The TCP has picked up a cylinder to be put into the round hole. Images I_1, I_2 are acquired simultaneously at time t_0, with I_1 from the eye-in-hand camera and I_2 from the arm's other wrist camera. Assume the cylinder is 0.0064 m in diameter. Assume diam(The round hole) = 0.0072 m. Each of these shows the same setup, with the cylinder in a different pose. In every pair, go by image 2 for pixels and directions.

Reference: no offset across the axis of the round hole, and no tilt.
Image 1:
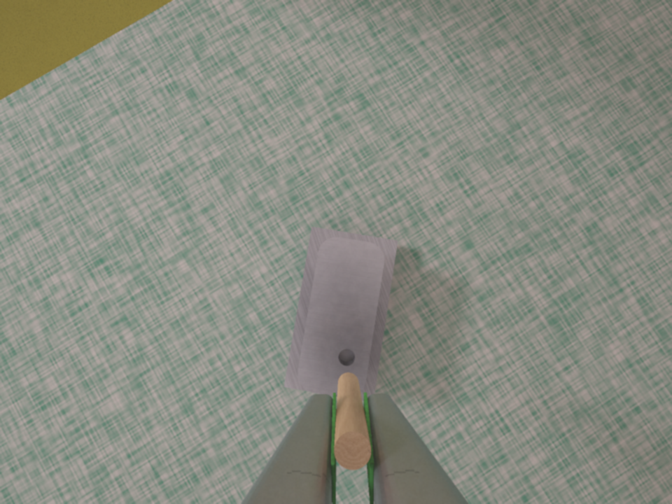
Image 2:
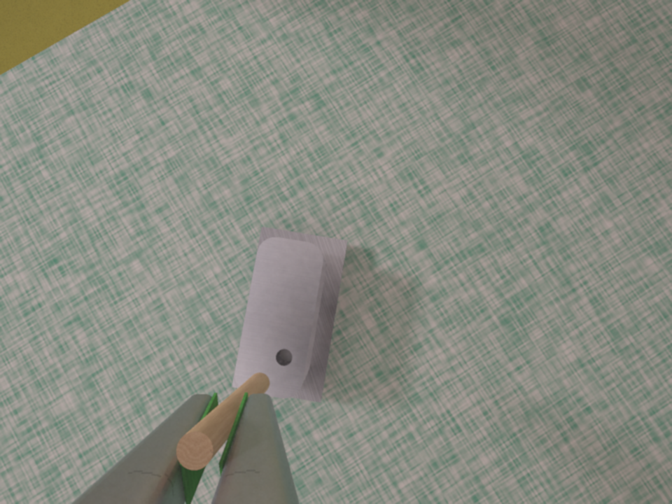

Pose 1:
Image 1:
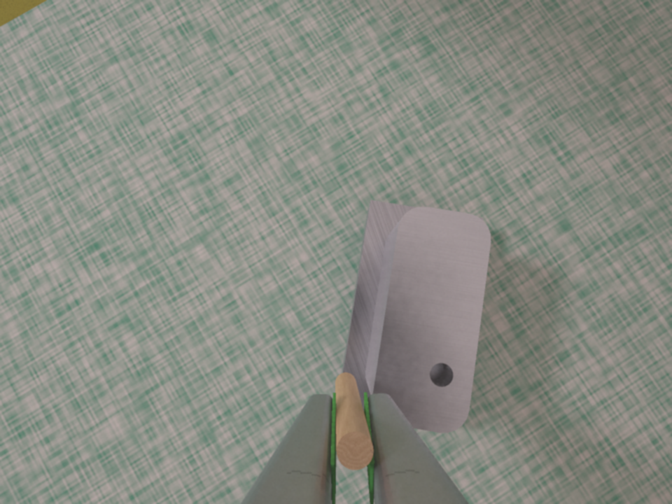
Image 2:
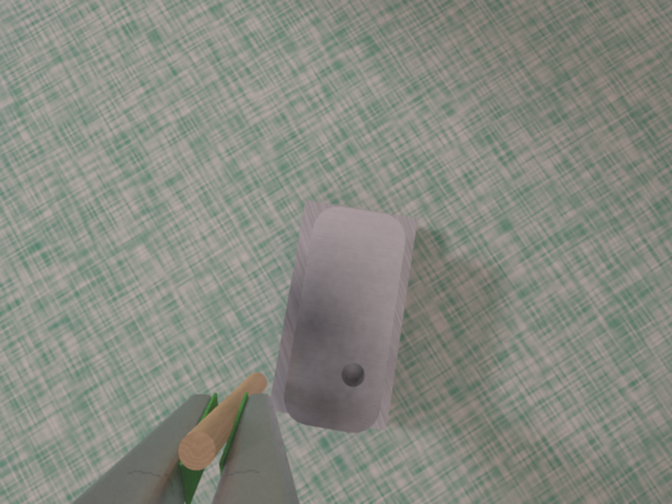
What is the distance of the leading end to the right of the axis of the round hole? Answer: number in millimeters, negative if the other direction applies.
-29
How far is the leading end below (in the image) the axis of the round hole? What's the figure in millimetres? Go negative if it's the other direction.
2
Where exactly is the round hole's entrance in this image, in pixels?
[353, 374]

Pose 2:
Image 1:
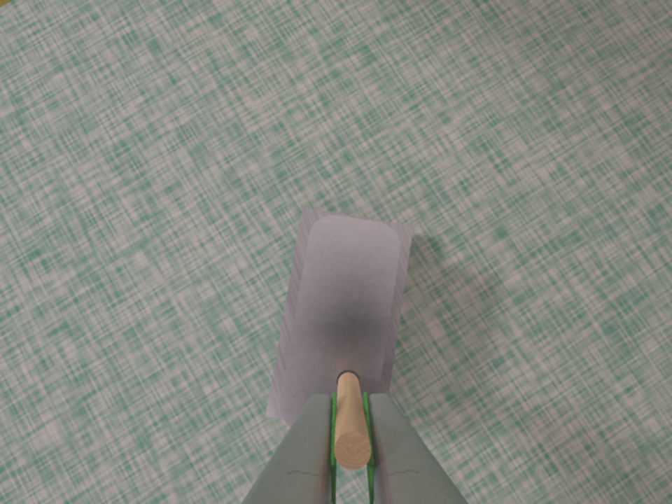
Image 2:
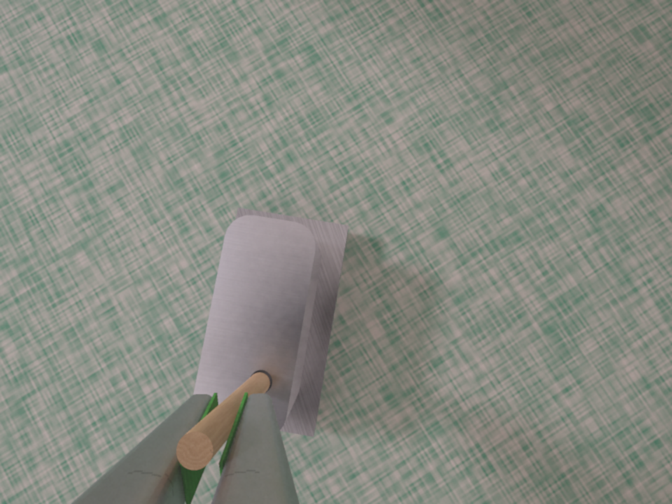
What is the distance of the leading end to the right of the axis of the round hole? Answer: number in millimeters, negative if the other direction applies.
0
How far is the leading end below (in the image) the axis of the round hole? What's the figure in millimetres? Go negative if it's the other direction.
0
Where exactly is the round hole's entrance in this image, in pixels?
[260, 381]
